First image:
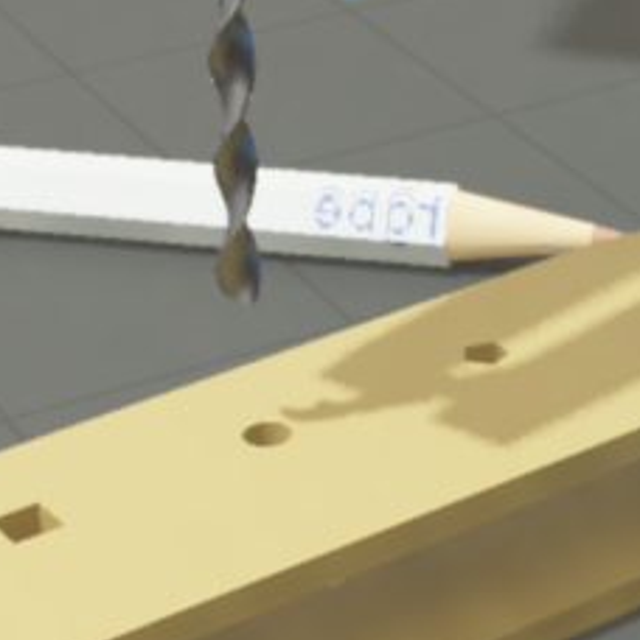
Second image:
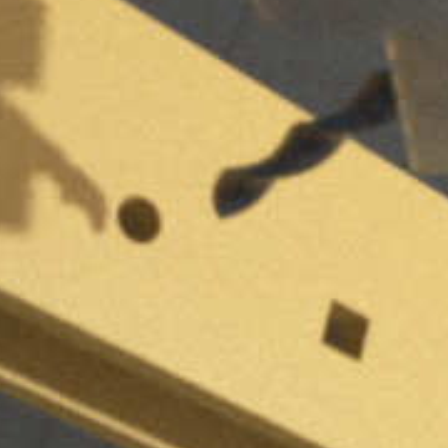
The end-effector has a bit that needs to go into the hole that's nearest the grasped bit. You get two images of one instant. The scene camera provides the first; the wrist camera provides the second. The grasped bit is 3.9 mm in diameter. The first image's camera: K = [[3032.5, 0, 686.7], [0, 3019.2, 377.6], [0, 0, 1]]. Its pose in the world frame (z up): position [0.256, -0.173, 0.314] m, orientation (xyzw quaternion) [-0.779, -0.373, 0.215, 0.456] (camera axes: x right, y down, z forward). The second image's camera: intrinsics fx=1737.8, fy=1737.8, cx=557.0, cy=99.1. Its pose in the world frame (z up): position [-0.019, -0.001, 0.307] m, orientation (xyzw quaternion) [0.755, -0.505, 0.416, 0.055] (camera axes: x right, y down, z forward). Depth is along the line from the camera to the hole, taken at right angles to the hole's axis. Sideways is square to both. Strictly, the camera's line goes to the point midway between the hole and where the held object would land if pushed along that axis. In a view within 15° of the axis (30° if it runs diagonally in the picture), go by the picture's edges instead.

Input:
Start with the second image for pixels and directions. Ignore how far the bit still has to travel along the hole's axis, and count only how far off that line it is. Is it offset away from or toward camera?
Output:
Toward

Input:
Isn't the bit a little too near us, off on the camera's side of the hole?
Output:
Yes

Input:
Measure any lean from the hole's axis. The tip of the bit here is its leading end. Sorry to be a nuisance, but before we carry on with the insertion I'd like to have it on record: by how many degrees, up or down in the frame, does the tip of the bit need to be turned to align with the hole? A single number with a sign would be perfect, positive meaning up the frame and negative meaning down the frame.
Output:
+3°

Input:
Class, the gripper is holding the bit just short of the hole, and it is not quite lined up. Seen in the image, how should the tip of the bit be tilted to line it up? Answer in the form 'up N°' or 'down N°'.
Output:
up 3°

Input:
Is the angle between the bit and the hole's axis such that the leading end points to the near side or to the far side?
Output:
Near side

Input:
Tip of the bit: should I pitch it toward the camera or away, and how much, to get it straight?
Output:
Away, 2°
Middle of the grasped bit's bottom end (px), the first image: [238, 295]
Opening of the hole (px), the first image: [267, 434]
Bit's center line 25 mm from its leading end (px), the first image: [231, 30]
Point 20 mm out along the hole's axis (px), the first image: [252, 231]
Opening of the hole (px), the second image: [139, 219]
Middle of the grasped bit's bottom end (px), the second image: [221, 198]
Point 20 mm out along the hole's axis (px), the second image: [269, 147]
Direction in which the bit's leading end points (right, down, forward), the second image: [-0.68, 0.38, 0.63]
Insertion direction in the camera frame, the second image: [-0.68, 0.34, 0.65]
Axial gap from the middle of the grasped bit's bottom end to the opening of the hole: 0.0132 m
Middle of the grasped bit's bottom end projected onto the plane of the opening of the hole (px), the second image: [137, 242]
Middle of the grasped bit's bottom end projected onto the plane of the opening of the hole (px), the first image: [248, 426]
